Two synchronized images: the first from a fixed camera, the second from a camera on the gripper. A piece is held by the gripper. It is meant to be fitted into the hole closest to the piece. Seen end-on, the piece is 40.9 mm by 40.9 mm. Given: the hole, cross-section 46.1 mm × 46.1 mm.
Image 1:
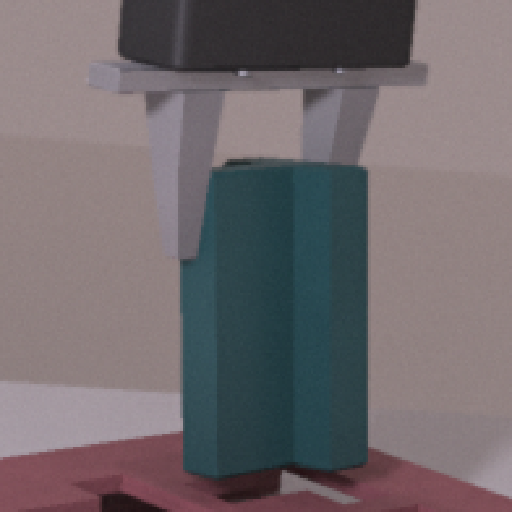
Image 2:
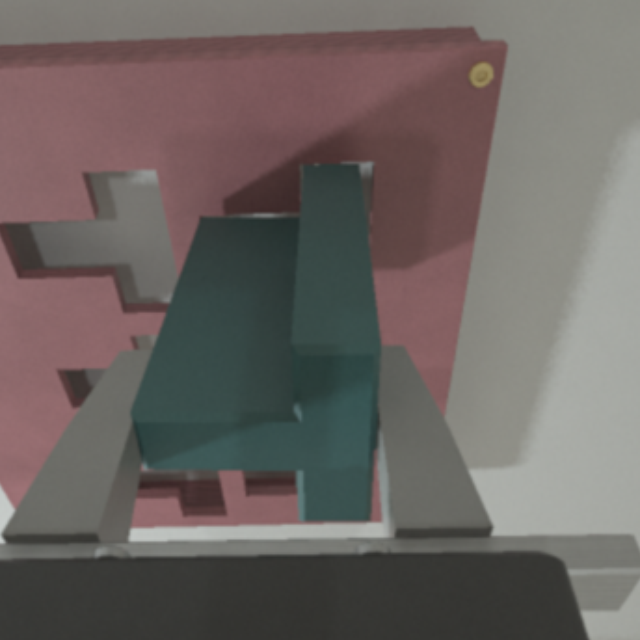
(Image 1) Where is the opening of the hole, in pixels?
[271, 482]
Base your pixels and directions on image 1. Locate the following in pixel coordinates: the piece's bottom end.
[258, 466]
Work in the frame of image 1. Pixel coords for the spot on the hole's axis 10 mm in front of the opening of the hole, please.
[275, 446]
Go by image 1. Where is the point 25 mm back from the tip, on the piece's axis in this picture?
[257, 373]
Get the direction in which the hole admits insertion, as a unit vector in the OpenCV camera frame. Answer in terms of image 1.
[-0.10, 0.96, 0.26]
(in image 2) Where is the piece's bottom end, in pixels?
[280, 238]
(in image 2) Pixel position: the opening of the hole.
[287, 243]
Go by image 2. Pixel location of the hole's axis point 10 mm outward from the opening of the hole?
[286, 264]
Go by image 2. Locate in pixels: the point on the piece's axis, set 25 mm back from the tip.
[274, 285]
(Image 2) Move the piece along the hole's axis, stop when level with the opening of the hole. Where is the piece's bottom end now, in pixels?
[280, 231]
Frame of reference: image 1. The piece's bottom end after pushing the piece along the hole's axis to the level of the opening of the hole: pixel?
[256, 479]
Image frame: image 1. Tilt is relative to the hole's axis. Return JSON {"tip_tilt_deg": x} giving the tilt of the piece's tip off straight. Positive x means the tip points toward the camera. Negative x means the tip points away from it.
{"tip_tilt_deg": 4.1}
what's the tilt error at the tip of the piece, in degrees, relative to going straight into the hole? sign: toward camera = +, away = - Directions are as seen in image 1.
+4.1°
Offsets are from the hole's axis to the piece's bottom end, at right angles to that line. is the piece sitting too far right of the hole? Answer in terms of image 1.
no
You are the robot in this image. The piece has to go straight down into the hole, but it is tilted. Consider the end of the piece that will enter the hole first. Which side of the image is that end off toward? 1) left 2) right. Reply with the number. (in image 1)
2
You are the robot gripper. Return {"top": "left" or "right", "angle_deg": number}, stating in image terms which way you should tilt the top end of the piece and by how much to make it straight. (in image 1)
{"top": "right", "angle_deg": 6.0}
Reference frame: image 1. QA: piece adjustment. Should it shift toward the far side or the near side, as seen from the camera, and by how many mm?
Near side, 1.6 mm
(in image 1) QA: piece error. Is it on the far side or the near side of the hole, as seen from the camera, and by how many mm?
Far side, 1.6 mm
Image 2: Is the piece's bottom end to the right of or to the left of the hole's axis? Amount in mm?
2.0 mm left
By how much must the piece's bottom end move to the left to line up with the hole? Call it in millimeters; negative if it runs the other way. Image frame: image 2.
-2.0
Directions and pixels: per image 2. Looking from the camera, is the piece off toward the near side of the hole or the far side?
Near side
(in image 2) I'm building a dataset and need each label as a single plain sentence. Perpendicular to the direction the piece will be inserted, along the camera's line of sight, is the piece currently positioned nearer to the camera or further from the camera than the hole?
It is positioned nearer to the camera.
